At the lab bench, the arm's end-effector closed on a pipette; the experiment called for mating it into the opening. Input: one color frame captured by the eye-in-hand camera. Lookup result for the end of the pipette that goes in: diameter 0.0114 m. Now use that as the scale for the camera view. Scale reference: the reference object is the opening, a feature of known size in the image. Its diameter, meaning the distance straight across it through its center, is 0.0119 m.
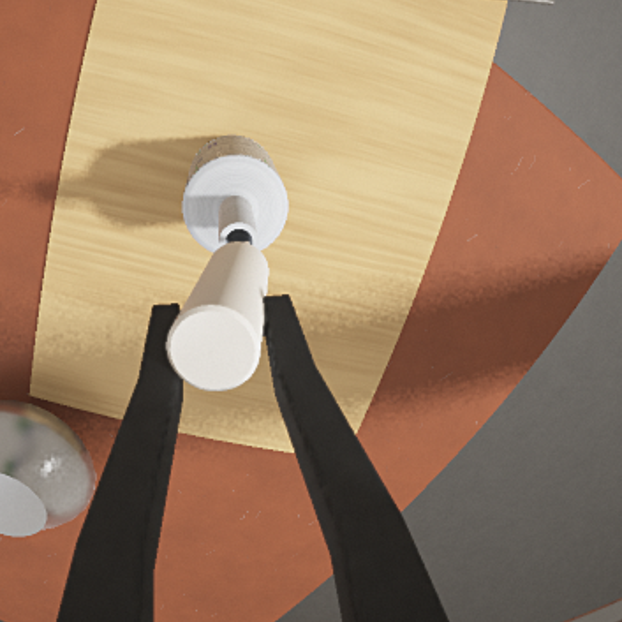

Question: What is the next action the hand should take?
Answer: Tilt the pipette's tail end 5 degrees right and 9 degrees away from the camera, pivoting on its tip. Move the pipette 3.1 mm left and 1.2 mm away from the camera. Then slide it straight in.
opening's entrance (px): [238, 242]
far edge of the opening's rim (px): [240, 255]
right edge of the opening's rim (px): [252, 240]
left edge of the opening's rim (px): [225, 243]
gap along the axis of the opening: 7.2 mm
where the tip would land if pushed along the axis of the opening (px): [245, 238]
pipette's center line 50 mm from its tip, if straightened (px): [253, 295]
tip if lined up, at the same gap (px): [239, 247]
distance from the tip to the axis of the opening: 3.3 mm
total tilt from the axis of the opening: 10 degrees
